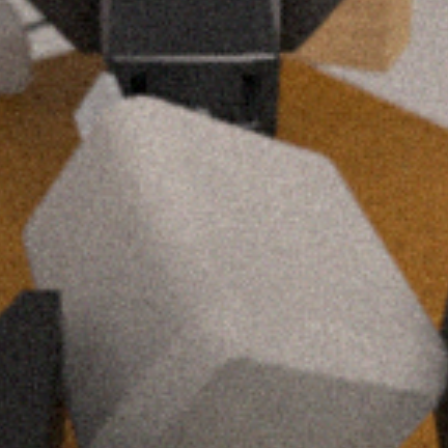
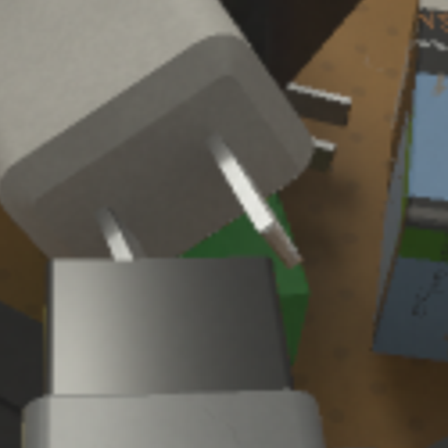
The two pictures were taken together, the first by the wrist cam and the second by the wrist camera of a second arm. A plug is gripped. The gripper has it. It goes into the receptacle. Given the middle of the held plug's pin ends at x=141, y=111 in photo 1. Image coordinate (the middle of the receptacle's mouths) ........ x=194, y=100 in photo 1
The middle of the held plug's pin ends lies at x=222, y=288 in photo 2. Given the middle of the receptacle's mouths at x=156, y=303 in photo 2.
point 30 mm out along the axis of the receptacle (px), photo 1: x=201, y=270
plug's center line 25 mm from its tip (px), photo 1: x=202, y=253
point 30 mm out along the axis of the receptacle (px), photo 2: x=141, y=104
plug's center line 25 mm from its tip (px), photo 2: x=140, y=134
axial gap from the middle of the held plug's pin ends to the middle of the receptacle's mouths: 2.0 mm
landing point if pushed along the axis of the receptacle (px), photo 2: x=224, y=303
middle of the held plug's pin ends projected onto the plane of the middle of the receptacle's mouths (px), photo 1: x=141, y=101

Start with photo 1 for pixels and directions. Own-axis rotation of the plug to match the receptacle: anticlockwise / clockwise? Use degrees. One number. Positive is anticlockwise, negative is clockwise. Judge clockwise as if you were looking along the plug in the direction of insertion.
31

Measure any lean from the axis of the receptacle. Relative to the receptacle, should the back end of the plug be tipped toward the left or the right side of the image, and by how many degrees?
Toward the left side, 14 degrees

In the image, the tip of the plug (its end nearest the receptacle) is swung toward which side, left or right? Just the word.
left

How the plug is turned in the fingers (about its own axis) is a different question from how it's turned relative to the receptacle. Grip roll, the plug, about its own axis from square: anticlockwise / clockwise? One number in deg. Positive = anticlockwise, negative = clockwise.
-32

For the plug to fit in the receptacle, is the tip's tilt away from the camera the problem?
No

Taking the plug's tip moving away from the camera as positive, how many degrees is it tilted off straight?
-2°

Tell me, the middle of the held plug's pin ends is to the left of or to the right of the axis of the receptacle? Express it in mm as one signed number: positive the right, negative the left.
-6.0

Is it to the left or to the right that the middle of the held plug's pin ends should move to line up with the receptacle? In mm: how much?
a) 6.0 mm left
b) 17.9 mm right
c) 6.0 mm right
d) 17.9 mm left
c

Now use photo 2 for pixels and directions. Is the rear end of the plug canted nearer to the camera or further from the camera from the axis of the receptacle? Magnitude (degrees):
0°
